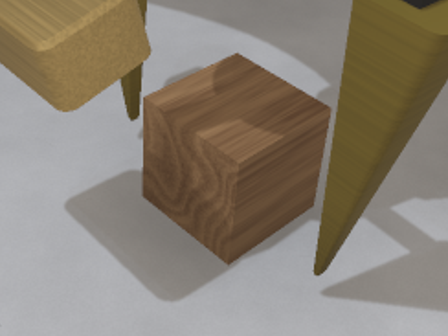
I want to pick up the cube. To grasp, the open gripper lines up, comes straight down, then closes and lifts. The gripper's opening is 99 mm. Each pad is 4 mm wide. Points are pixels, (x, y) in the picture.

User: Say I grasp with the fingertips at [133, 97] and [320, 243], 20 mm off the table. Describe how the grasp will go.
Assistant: It's held firmly, and lifts cleanly.
